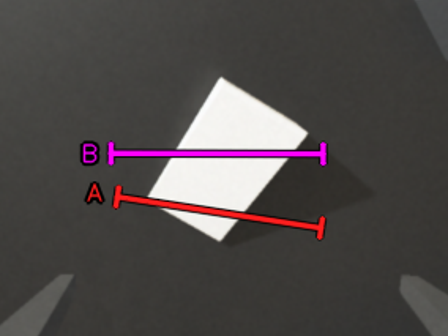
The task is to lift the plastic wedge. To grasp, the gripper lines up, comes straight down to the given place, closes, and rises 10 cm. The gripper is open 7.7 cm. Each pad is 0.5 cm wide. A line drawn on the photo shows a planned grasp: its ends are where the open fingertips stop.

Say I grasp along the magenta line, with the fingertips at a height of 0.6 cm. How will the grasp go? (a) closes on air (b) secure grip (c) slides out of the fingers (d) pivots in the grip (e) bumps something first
b
